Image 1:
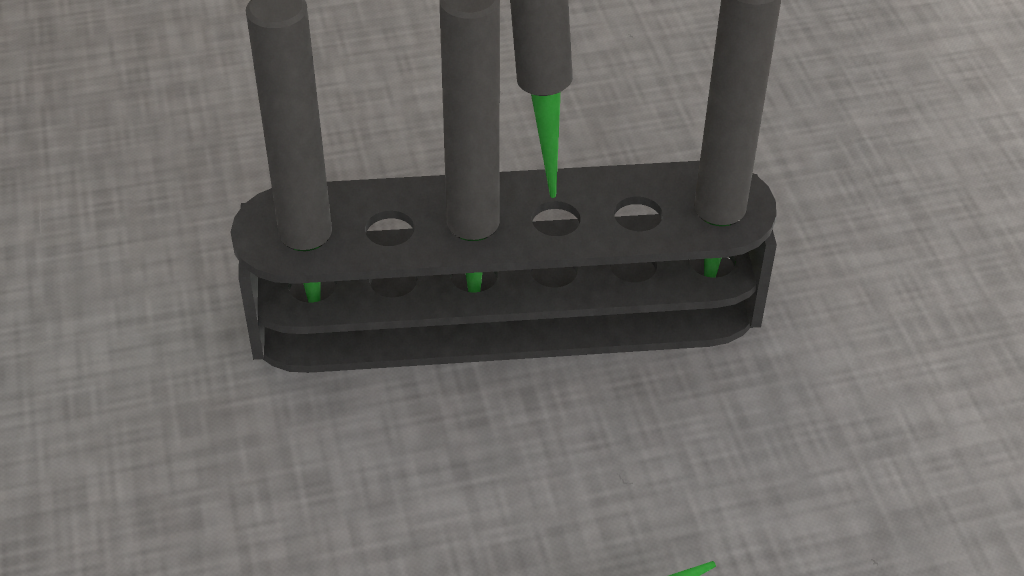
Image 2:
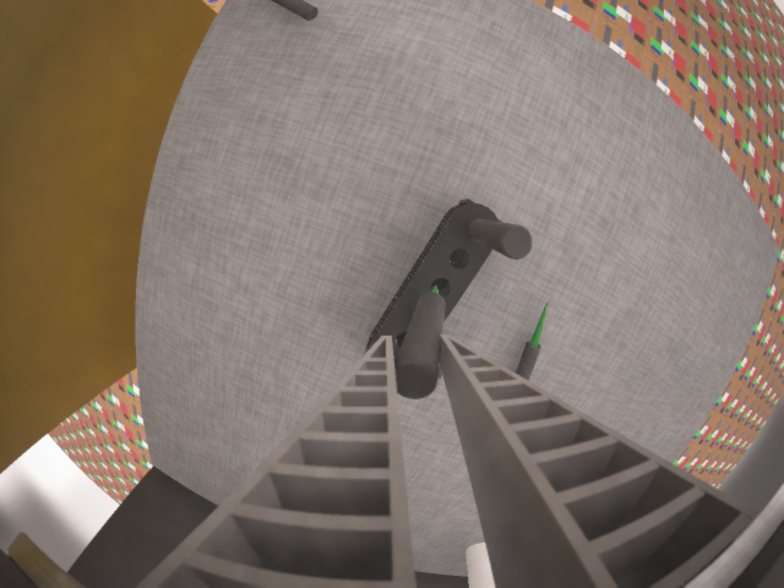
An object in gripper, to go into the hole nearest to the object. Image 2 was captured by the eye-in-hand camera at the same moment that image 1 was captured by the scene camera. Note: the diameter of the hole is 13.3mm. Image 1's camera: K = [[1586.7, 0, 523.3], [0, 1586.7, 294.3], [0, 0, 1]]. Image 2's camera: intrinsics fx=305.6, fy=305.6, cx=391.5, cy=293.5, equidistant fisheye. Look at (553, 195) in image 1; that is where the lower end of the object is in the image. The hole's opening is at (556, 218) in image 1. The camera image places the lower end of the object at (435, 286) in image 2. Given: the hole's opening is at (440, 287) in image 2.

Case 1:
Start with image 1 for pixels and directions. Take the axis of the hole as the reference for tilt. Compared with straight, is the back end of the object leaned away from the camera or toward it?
Away from the camera

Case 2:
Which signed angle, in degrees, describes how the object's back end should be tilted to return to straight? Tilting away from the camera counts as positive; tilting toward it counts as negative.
-6°

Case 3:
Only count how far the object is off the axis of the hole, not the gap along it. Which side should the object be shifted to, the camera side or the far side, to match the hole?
The camera side, 4 mm.

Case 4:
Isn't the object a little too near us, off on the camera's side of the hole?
No

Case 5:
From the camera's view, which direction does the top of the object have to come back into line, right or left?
Right
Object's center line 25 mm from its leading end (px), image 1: (547, 121)
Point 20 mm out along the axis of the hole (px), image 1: (558, 164)
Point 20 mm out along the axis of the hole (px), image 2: (443, 295)
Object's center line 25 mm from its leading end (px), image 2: (433, 297)
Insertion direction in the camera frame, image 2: [0.07, -0.27, 0.96]
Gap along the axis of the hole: 0.5 cm
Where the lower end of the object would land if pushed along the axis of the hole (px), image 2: (435, 285)
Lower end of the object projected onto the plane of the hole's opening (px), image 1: (552, 207)

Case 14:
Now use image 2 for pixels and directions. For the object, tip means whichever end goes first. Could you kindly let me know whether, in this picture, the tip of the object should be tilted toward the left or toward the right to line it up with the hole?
The tip should be tilted toward the left.

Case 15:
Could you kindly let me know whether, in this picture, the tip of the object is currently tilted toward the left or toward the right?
The tip is tilted toward the right.
